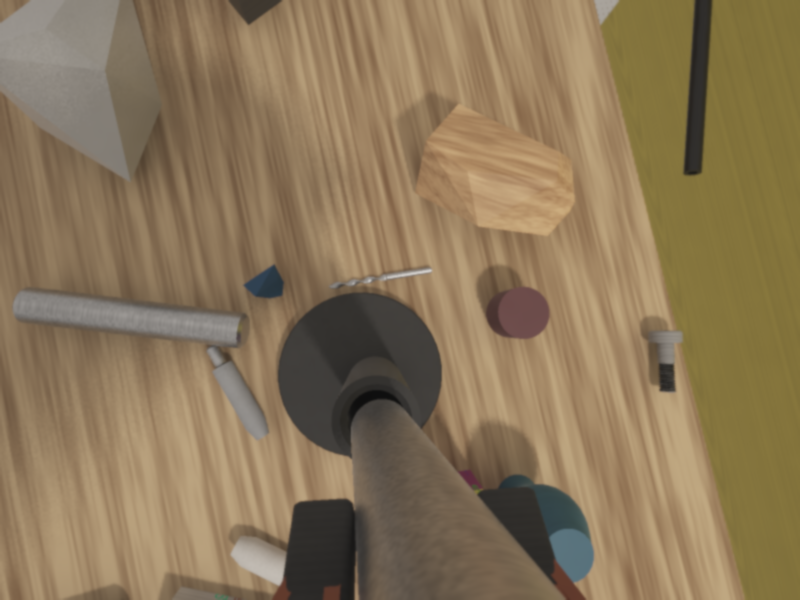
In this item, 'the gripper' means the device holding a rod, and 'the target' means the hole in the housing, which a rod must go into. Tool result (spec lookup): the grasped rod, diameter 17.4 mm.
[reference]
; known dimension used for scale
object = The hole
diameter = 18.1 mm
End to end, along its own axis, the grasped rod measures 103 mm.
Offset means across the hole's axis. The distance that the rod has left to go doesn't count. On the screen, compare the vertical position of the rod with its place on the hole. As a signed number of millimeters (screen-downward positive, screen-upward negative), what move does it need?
-0.7 mm

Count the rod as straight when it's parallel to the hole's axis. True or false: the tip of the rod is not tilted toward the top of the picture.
True

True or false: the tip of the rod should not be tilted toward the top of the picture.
False

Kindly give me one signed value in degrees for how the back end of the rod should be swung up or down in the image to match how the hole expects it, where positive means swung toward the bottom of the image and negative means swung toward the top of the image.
+2.1°

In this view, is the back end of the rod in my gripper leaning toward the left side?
No

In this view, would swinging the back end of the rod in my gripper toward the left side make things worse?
No

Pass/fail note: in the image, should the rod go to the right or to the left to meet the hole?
To the left

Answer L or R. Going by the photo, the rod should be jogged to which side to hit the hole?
L
